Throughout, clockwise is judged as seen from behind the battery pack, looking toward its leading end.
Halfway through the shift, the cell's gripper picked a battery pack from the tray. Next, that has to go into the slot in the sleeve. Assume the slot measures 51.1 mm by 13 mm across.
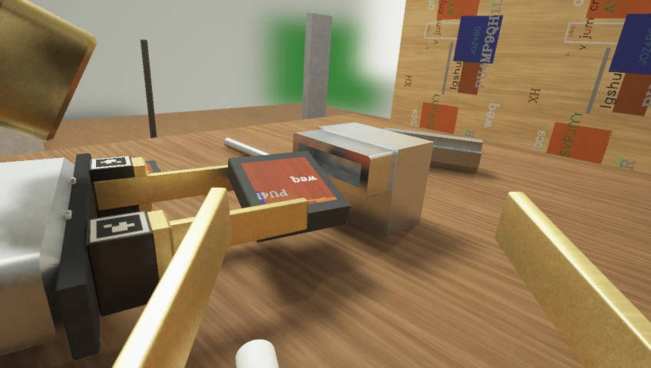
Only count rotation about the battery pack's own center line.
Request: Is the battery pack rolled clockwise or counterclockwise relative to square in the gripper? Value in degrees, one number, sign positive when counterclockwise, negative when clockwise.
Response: -15
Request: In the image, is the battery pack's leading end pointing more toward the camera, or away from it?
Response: away
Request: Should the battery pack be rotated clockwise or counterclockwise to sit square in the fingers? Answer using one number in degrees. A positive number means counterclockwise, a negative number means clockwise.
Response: +15
